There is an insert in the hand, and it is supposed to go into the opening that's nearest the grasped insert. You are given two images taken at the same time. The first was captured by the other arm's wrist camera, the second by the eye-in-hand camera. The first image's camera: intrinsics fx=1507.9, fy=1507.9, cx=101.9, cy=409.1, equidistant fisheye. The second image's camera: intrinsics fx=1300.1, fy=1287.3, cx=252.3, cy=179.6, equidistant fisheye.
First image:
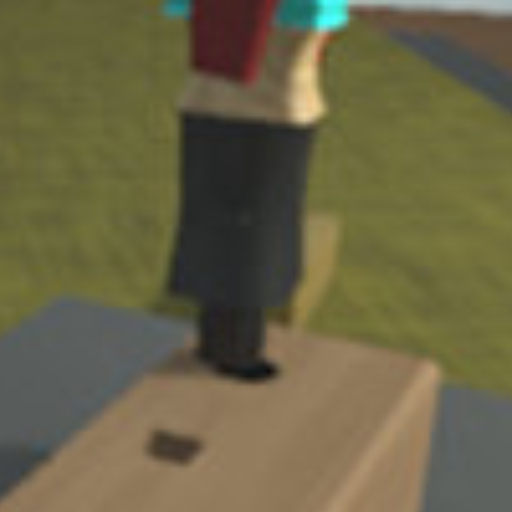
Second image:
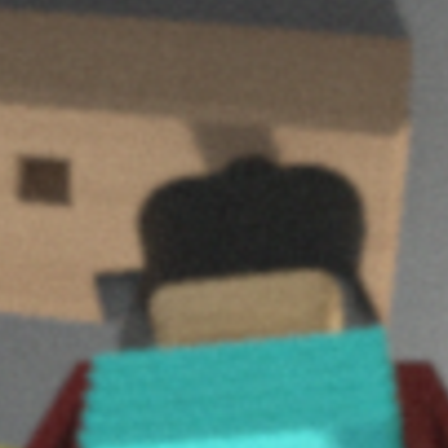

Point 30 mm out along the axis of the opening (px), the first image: x=263, y=183
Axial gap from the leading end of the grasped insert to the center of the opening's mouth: 0.7 mm
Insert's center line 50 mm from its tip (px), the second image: x=251, y=409
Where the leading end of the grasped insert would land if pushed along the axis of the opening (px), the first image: x=228, y=364
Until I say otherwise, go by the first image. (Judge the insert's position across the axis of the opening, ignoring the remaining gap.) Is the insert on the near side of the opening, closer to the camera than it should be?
No
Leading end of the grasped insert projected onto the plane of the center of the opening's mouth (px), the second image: x=252, y=182
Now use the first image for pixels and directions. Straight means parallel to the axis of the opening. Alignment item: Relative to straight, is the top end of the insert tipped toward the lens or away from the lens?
The top end is tipped 7° away from the lens.
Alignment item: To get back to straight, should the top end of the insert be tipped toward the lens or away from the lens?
The top end should be tipped 7° toward the lens.
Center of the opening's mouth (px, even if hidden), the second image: x=250, y=199
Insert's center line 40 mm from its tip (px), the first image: x=252, y=103
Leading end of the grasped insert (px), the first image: x=229, y=360
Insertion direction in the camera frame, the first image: [-0.05, 0.90, 0.44]
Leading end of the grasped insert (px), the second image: x=252, y=184
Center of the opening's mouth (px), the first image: x=246, y=369
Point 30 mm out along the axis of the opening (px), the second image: x=220, y=326
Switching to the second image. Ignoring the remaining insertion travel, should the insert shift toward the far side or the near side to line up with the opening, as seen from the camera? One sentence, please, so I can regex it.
It should shift toward the far side.
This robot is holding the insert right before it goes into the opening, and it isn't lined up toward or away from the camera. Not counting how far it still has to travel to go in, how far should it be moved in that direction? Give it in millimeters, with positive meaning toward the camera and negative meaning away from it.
-2.9 mm
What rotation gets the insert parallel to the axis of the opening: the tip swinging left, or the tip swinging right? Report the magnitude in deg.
Right, 6 degrees
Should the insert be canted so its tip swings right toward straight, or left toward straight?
Right
